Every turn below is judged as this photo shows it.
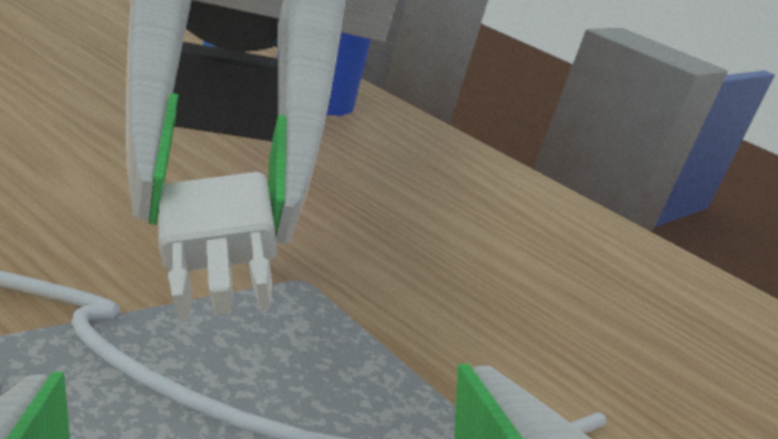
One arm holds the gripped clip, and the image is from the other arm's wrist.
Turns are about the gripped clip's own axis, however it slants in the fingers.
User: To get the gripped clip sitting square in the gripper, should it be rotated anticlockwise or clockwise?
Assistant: Clockwise

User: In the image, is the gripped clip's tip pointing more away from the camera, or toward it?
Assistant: Toward
